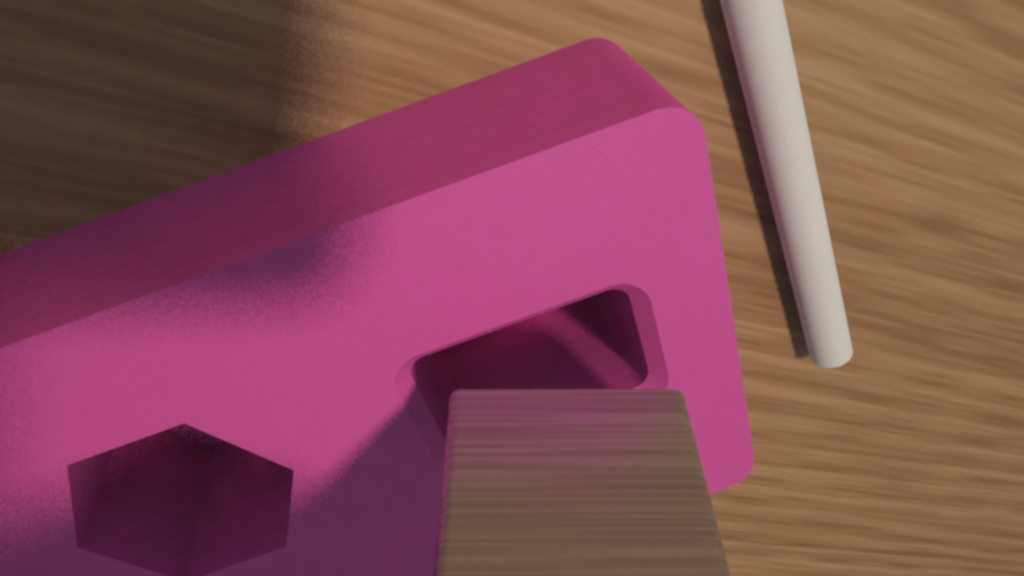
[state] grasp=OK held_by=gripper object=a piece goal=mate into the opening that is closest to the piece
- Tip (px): [564, 428]
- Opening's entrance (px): [537, 383]
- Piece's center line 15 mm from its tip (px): [572, 543]
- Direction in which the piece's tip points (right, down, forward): [0.00, -0.61, 0.79]
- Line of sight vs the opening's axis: 43°
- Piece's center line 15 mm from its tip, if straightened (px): [600, 534]
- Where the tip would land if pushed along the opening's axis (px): [550, 388]

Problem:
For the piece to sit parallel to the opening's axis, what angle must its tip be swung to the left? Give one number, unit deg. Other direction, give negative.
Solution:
11

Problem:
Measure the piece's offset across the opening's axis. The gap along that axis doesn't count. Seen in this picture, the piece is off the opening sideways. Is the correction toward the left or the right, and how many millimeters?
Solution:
Toward the left, 1.4 mm

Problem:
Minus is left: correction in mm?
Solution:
-1.4 mm

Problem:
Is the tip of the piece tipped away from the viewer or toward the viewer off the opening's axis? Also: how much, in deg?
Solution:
Toward, 1°

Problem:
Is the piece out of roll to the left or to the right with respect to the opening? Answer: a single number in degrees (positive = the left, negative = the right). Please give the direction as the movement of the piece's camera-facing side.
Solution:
-17

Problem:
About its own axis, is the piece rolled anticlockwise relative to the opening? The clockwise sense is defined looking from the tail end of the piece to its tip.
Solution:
No

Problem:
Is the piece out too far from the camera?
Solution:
Yes

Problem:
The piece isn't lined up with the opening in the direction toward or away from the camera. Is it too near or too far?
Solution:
Too far
